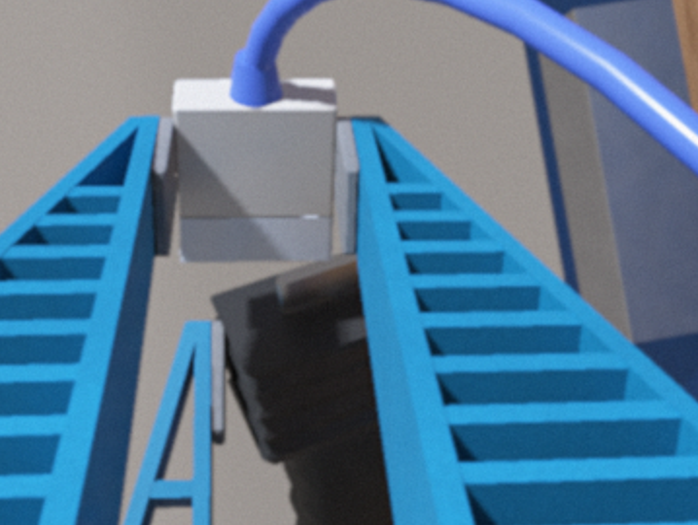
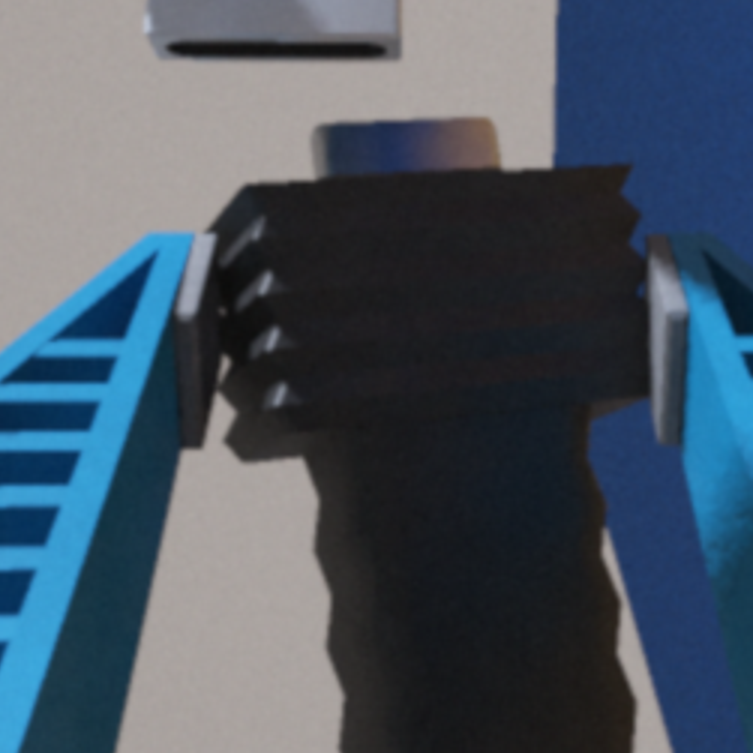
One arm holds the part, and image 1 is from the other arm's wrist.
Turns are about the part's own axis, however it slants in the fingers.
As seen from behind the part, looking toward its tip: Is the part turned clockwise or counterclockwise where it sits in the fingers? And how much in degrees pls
18° clockwise

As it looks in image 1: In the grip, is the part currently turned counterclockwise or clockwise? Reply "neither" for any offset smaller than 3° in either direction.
Counterclockwise
